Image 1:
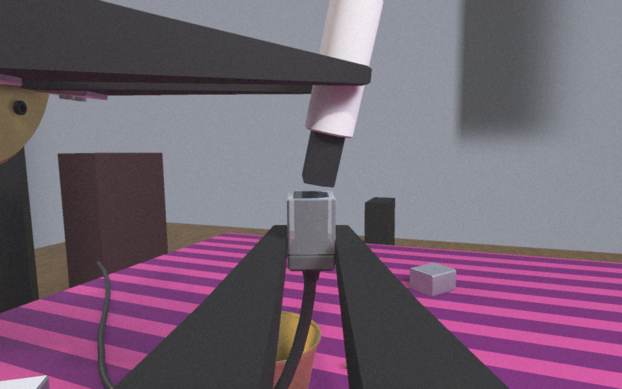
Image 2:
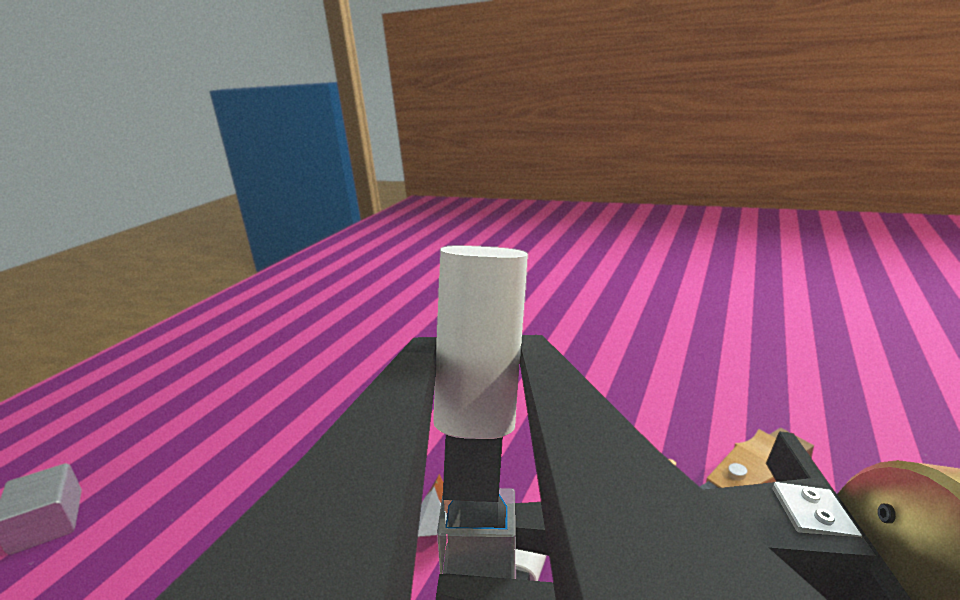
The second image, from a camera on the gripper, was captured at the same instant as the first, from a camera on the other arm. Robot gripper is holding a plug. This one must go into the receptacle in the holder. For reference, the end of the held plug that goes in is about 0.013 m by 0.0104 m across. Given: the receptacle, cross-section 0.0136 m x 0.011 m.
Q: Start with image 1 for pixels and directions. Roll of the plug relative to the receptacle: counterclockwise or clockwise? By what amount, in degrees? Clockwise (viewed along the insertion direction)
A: Counterclockwise, 3 deg
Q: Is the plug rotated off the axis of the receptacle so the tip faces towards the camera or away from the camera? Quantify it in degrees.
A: Away, 4 deg
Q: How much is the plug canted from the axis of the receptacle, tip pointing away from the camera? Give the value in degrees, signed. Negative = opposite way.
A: 4
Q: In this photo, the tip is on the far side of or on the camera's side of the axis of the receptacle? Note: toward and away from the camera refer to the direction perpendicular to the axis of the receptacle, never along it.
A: Far side
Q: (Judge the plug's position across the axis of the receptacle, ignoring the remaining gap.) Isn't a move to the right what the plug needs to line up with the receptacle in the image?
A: No
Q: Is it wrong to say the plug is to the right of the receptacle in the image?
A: No
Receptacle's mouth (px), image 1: (310, 194)
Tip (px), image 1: (317, 181)
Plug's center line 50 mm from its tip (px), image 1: (350, 26)
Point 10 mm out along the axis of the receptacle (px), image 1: (310, 165)
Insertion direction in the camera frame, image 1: [0.00, 0.99, 0.17]
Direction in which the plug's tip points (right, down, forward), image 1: [-0.20, 0.95, 0.23]
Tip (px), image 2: (470, 489)
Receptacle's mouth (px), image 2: (477, 509)
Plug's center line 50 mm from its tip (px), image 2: (482, 286)
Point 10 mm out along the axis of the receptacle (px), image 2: (476, 477)
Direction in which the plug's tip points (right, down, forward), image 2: [-0.06, 0.97, 0.22]
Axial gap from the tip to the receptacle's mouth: 4 mm
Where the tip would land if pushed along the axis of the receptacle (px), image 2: (470, 502)
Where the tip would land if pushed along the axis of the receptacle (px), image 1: (317, 193)
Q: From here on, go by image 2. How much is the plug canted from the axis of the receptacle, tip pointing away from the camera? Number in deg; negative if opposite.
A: -11
